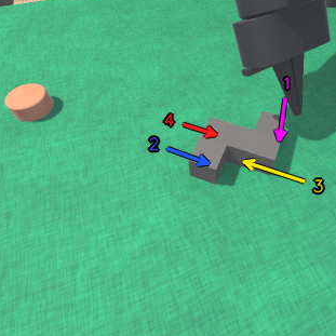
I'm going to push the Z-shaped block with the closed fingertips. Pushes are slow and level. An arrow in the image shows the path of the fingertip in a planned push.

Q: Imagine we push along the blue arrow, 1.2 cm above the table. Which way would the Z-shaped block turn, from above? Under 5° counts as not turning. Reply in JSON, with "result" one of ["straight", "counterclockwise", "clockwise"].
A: {"result": "counterclockwise"}

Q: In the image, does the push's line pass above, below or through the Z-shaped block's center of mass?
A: Below it

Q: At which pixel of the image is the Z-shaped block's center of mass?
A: (239, 145)

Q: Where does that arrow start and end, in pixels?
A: From (168, 148) to (207, 163)
